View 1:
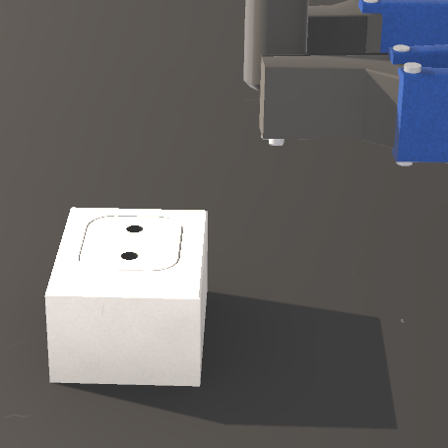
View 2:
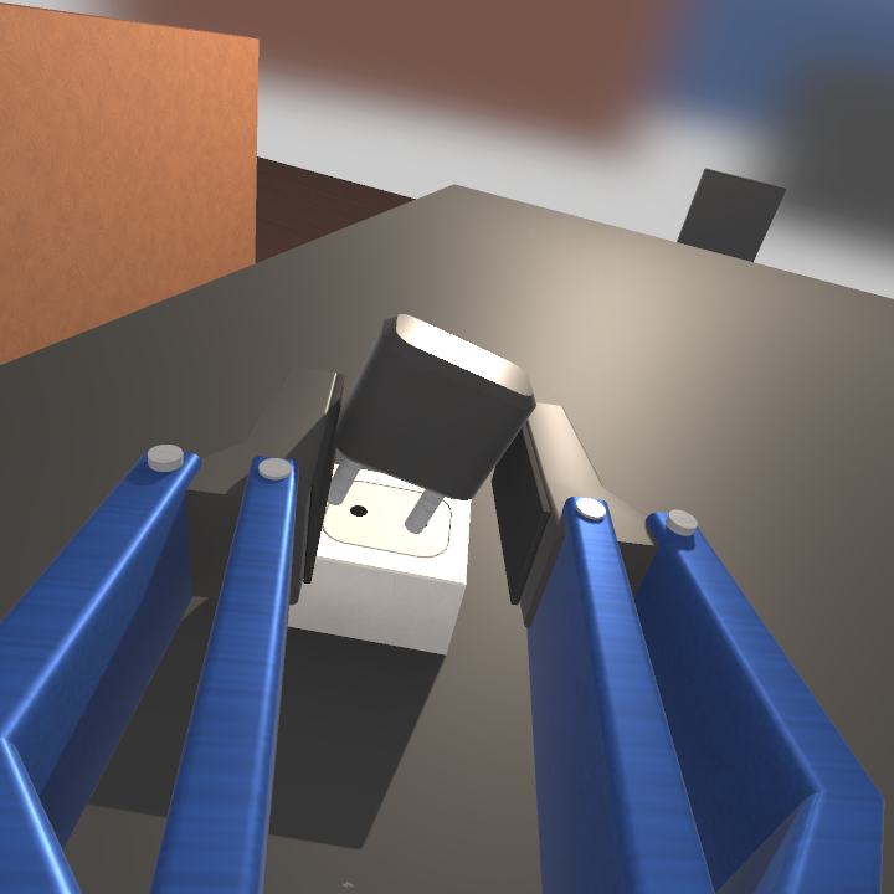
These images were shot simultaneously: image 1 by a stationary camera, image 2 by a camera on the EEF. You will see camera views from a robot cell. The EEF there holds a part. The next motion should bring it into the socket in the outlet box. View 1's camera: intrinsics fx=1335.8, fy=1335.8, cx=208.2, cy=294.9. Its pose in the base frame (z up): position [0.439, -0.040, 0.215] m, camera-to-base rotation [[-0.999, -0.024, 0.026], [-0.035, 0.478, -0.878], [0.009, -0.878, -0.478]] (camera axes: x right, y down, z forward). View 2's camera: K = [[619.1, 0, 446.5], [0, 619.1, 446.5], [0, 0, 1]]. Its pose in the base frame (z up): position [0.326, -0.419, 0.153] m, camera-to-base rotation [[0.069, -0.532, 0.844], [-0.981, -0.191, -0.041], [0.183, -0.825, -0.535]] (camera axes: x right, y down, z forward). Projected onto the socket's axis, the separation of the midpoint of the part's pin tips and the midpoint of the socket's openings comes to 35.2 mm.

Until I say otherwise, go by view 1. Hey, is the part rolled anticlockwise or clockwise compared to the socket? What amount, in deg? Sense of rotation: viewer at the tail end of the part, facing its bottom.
6° anticlockwise
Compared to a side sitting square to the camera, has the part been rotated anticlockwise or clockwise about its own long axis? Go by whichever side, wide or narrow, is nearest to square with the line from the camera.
anticlockwise
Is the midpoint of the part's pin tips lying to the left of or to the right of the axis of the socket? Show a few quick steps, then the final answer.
Bottom at (272,142), socket at (132,242)
Gap along the axis ≈ 35.2 mm
Pushed straight in, it lands at (268,248)
Its miss has a component of 136.5 px to the right
Scale that way ≈ 3.21 px/mm
Offset = 136.5 / 3.21 = 42.5 mm
Answer: right
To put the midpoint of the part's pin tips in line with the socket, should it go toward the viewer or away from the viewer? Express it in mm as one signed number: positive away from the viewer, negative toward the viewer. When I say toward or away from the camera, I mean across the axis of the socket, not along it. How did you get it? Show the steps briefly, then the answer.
View 1: bottom at (272,142), socket at (132,242)
View 2: bottom at (373,514), socket at (389,516)
Let g be the gap along the axis, d the offset away from view 1's camera, and s the offset to the right in view 1
s ≈ 42.5 mm
In view 1 it looks 29.0 mm out along the axis: 0.9 g + 0.44 d - 0.03 s = 29.0
In view 2 it looks -3.5 mm across the axis (right is positive): 1.0 d = -3.5
Solving: g = 35.3 mm, d = -3.5 mm
Answer: 3.5
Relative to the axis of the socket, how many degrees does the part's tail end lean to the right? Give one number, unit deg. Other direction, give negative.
1
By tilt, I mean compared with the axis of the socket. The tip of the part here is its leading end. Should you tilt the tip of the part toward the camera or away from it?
away
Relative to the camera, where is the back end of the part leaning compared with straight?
Away from the camera
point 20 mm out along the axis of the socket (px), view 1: (130,183)
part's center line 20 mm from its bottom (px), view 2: (412,447)
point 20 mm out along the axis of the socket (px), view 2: (398,464)
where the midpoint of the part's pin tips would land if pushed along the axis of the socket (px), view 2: (356,622)
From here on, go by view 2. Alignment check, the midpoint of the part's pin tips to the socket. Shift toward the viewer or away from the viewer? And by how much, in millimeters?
42.4 mm away
